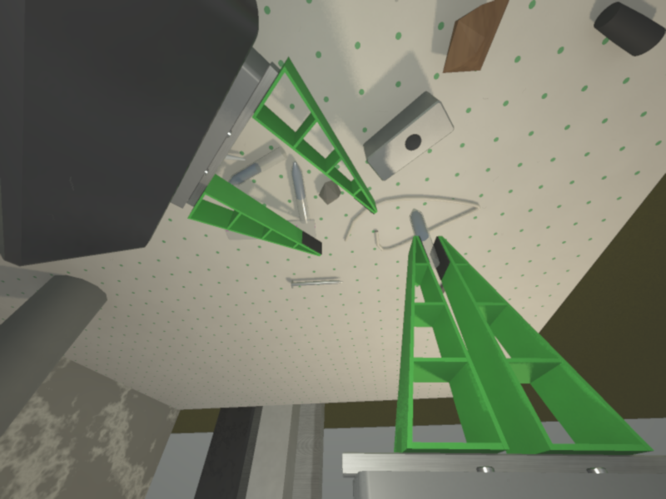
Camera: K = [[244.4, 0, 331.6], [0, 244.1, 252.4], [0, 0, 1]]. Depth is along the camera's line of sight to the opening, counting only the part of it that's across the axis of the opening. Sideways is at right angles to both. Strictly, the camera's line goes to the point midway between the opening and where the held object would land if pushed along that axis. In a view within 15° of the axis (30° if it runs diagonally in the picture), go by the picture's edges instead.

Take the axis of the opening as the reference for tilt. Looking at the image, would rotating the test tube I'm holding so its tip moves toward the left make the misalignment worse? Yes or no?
No
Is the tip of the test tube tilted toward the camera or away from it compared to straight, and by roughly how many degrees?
Away from the camera, 2°
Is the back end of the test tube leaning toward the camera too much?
Yes
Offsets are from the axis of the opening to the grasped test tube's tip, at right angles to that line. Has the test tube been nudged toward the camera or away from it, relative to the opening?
Away from it
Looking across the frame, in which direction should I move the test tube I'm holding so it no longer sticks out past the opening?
To the right.
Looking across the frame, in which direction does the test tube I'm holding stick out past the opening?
To the left.
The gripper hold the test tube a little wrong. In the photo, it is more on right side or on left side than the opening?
Left side
